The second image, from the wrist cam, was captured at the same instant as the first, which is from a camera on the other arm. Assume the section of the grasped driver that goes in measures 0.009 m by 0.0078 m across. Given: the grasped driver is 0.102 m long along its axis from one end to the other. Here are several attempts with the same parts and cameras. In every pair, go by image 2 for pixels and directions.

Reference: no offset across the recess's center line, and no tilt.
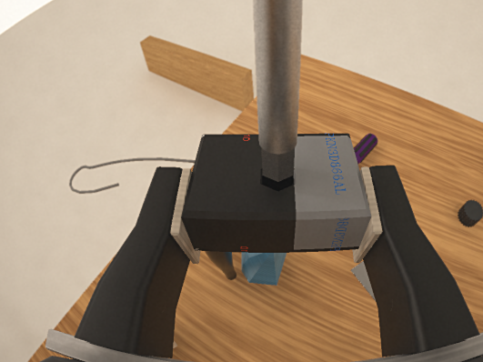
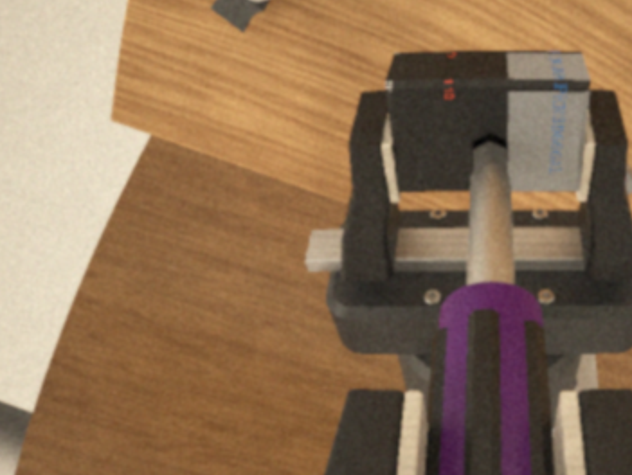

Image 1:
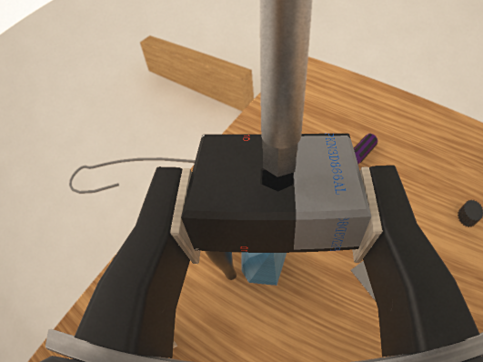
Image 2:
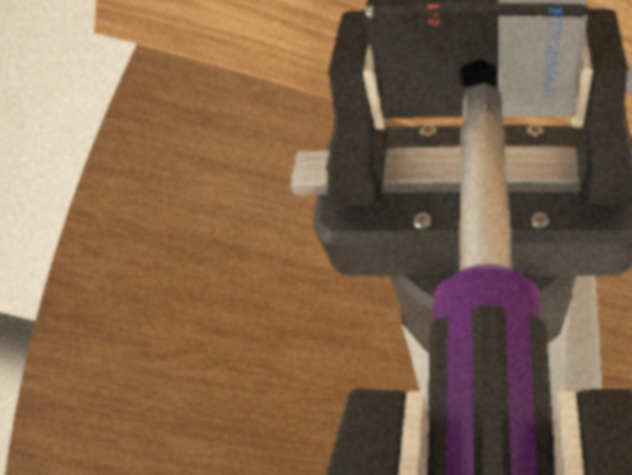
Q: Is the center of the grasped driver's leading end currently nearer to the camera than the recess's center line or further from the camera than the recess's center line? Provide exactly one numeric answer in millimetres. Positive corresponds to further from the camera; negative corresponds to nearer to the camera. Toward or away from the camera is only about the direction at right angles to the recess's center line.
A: 1.3
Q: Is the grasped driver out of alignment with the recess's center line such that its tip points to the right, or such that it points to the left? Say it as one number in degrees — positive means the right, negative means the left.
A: -1.2
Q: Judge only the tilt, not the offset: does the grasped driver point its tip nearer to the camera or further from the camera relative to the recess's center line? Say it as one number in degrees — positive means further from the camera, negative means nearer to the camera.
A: -2.2

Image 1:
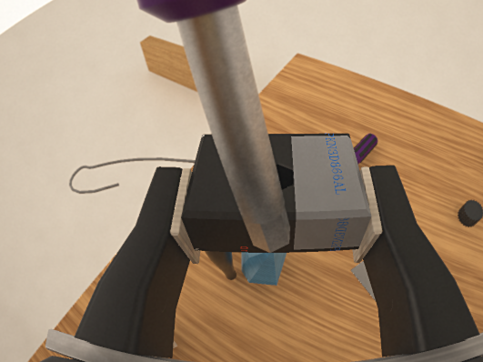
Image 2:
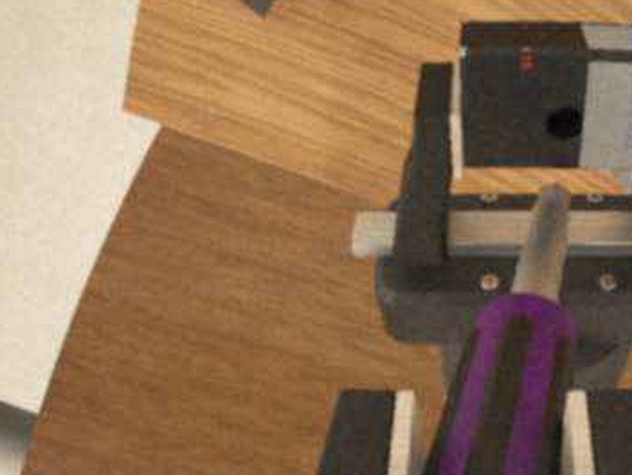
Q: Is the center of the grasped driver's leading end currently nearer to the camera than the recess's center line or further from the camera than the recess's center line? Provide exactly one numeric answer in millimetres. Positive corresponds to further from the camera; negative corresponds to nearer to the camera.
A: 18.8
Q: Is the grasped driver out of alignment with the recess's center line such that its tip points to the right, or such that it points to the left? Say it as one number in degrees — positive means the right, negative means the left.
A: 8.8
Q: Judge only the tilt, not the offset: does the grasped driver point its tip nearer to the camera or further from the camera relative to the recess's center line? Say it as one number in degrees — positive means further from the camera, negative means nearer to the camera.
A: 9.9
